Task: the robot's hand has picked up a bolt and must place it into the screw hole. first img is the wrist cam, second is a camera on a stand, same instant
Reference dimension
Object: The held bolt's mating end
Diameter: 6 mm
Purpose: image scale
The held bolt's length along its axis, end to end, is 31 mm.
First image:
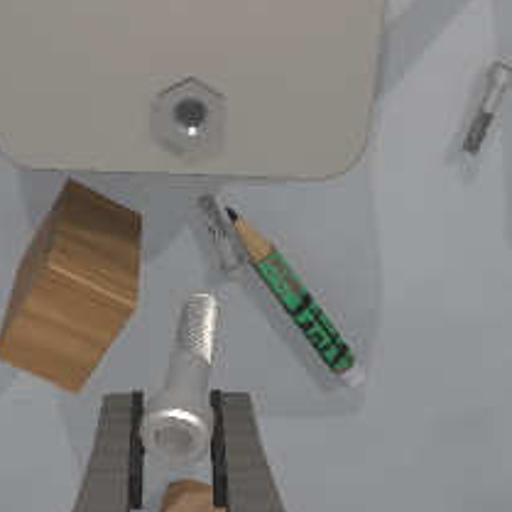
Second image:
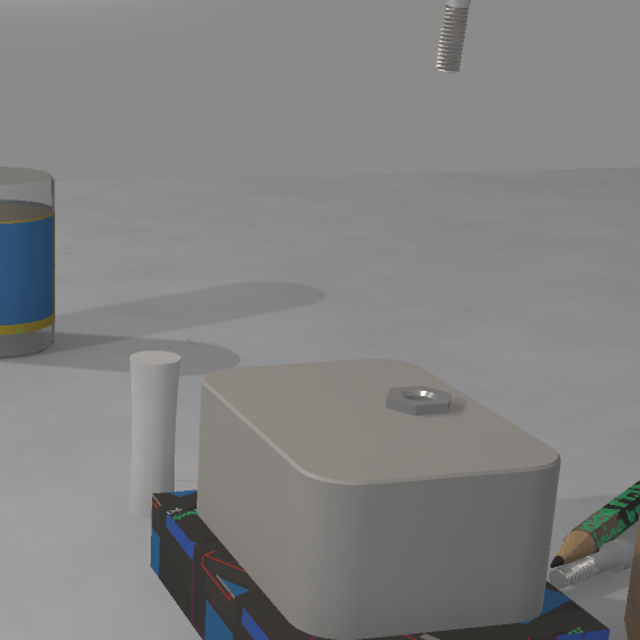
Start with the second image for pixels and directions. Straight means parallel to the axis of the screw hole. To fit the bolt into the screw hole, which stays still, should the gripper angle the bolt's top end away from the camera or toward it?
Angle the top end 7 degrees away from the camera.
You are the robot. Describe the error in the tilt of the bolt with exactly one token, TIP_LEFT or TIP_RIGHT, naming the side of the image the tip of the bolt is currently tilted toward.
TIP_LEFT
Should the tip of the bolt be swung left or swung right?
It should be swung right.
